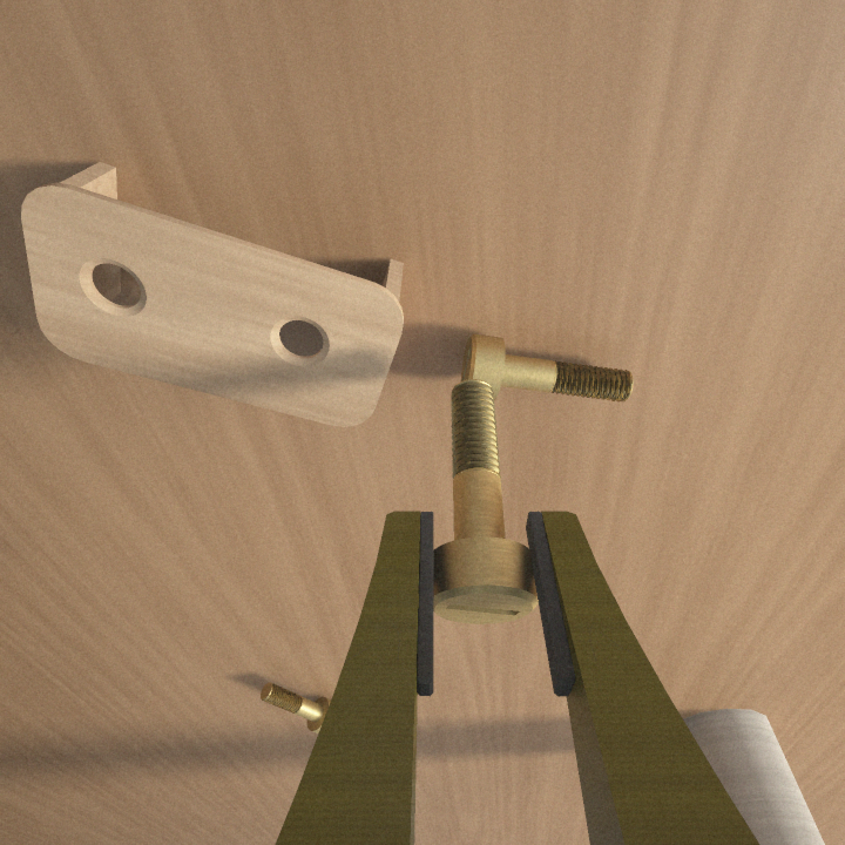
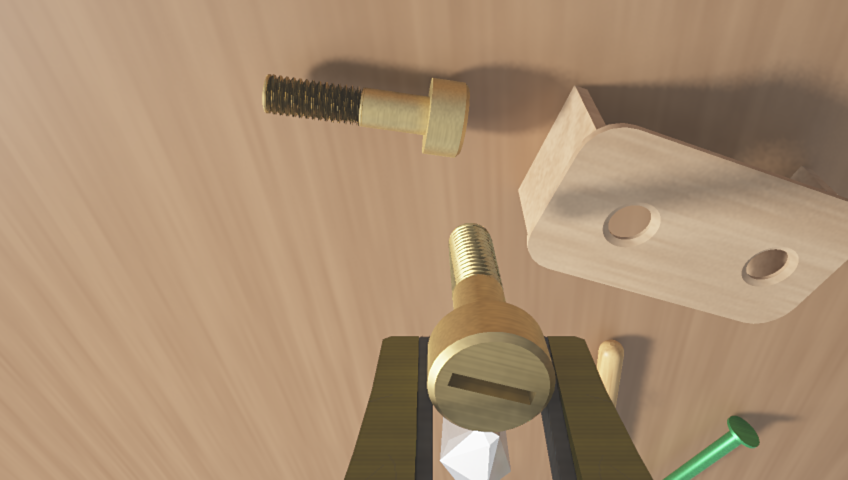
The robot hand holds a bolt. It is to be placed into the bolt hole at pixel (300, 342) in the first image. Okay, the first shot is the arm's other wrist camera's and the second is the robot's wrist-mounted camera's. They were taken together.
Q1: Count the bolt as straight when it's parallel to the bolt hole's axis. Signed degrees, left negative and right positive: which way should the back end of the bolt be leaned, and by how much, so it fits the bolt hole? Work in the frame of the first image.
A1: -2°
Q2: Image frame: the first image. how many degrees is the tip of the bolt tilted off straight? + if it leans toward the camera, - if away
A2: +13°
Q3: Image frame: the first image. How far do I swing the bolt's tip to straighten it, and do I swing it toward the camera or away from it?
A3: 13°, away from the camera
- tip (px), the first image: (472, 392)
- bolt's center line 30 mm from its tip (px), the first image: (480, 544)
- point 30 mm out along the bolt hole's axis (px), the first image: (260, 446)
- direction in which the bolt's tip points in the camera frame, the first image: [0.01, -0.80, 0.60]
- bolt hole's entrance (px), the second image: (631, 225)
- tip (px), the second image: (470, 241)
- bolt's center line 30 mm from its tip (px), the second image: (484, 340)
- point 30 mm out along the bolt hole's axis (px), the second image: (684, 339)
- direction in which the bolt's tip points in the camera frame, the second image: [0.00, -0.44, 0.90]
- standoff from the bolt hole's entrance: 1.05 cm
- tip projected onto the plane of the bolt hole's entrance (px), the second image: (467, 208)
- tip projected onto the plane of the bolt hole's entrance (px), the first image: (469, 360)
